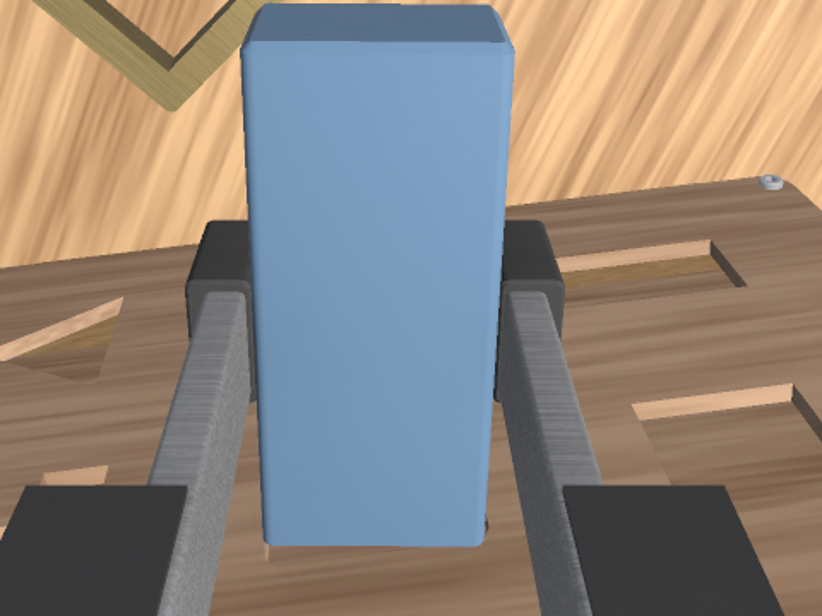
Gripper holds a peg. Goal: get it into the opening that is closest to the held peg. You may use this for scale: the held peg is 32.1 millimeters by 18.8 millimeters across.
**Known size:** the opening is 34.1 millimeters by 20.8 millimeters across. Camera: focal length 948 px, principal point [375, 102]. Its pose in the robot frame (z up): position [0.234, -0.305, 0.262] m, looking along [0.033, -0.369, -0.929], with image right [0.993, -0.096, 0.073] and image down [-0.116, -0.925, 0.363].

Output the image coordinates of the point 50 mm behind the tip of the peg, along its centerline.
[375, 212]

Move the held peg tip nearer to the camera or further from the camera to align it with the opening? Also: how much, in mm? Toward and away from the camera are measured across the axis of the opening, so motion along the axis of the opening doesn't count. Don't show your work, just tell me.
further, 4.4 mm

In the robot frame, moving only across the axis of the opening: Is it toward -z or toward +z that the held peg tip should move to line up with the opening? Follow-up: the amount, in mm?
-z, 4.4 mm

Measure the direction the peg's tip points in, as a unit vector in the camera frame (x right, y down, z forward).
[-0.01, 0.93, 0.36]

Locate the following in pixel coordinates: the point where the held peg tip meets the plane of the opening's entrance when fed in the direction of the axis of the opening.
[375, 522]

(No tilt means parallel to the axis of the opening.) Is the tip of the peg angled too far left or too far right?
Too far left

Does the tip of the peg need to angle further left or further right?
Further right

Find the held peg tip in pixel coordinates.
[373, 502]

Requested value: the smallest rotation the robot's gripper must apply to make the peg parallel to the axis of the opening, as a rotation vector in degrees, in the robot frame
[0, 0, 6]

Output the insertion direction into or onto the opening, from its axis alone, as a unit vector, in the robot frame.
[0.00, -1.00, 0.00]

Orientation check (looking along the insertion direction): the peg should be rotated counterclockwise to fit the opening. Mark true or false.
True

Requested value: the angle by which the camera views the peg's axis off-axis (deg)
45.7°

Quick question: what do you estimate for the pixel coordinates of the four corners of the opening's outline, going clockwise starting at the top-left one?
[268, 467], [468, 441], [491, 538], [263, 568]

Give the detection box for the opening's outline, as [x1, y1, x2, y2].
[263, 441, 491, 568]

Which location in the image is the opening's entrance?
[373, 500]
